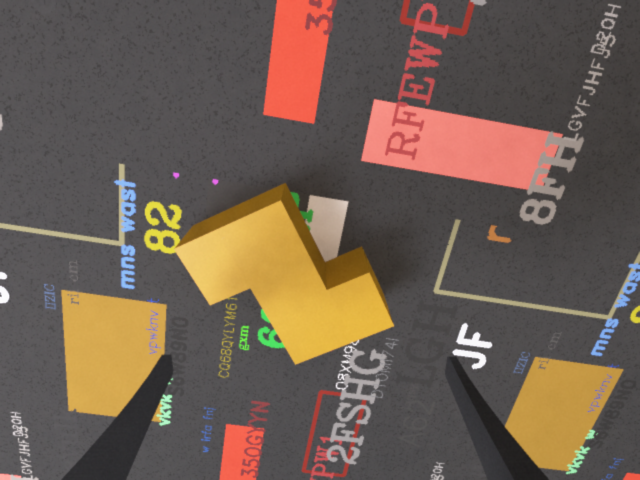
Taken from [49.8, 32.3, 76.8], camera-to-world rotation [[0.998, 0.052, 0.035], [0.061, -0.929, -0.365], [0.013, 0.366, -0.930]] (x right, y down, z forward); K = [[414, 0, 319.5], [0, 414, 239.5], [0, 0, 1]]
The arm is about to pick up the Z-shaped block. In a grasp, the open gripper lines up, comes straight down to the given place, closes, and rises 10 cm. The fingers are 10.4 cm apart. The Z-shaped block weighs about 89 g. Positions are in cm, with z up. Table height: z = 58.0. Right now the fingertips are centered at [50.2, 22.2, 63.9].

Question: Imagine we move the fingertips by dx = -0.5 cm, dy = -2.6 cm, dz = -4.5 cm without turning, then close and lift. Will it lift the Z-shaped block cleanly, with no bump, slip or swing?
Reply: No

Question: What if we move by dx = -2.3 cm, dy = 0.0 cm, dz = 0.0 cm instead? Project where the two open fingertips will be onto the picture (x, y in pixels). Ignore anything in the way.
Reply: [110, 359] and [386, 362]

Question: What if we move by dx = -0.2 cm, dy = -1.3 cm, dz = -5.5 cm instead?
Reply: [203, 313] and [405, 315]

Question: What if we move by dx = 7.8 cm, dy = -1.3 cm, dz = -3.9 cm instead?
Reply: [362, 339] and [574, 341]

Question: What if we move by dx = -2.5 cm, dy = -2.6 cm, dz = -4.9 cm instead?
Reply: [157, 341] and [361, 343]
